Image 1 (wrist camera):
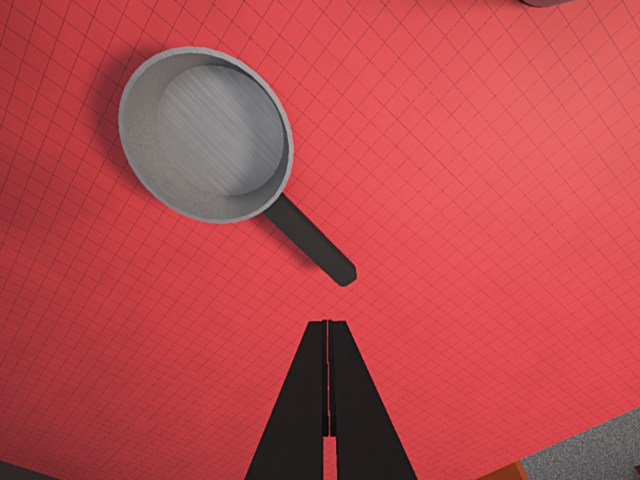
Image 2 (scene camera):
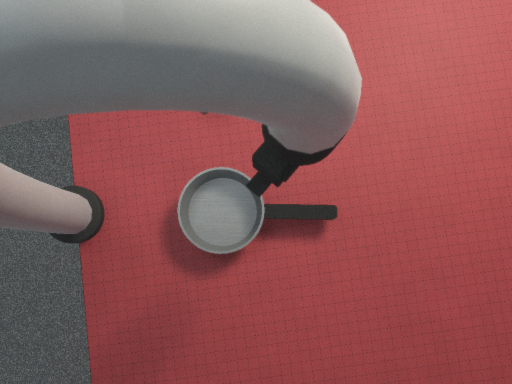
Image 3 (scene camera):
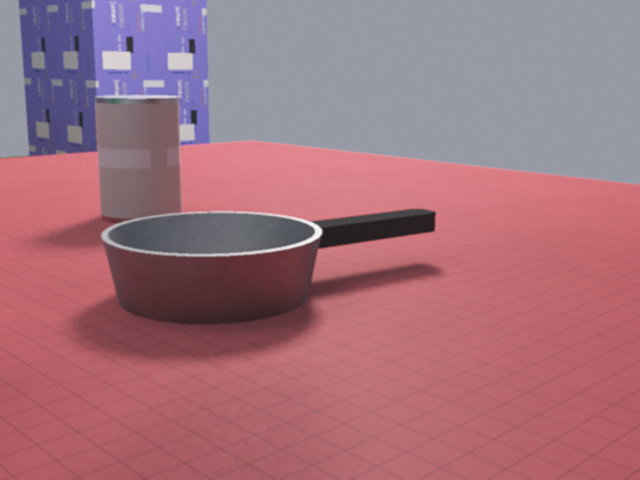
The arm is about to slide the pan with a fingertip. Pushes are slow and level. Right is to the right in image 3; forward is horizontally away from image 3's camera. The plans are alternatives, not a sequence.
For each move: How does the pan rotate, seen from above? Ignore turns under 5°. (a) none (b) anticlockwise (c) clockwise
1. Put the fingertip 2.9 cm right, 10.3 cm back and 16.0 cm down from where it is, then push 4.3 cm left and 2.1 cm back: c
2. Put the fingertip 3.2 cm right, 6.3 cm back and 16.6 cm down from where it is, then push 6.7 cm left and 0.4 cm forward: b
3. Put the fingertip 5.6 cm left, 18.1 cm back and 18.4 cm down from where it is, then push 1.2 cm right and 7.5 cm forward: a
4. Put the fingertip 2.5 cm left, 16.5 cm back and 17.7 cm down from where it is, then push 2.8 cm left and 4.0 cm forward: c
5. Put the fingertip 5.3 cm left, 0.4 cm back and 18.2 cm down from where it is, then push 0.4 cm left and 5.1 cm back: b
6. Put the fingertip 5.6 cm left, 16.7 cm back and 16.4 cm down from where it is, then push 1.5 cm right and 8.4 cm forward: a
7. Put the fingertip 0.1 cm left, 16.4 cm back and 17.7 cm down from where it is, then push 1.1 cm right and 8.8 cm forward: b
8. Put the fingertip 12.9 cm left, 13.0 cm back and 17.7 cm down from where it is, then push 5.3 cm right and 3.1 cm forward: a
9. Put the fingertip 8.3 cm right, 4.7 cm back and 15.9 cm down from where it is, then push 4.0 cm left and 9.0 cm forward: b
